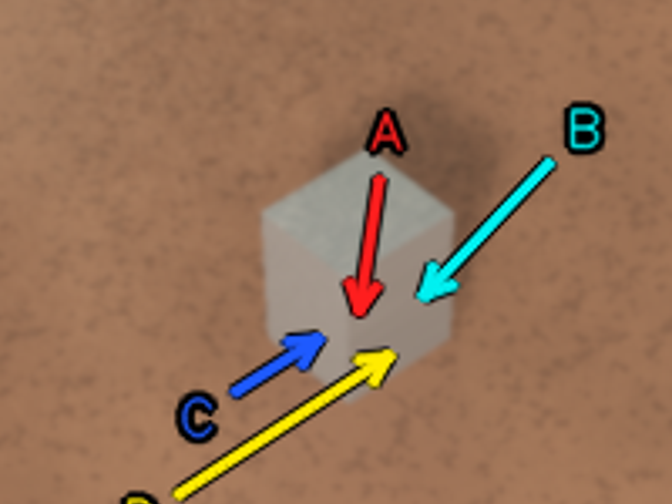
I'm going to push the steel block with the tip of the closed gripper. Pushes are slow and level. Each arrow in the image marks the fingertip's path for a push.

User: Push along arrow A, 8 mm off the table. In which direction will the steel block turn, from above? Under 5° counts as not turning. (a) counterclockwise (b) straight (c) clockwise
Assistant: b

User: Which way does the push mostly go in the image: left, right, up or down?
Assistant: down

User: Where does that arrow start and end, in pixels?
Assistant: From [379, 179] to [359, 310]
